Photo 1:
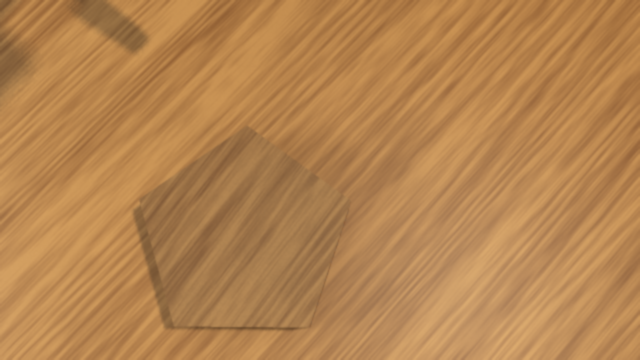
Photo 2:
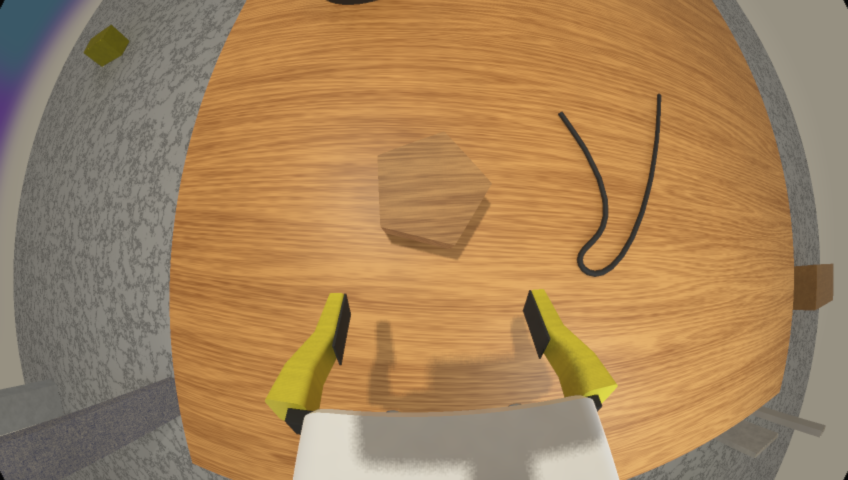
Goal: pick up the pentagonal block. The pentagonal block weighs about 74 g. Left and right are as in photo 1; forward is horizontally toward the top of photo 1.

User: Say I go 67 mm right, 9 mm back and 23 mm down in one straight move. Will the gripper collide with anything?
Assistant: No.
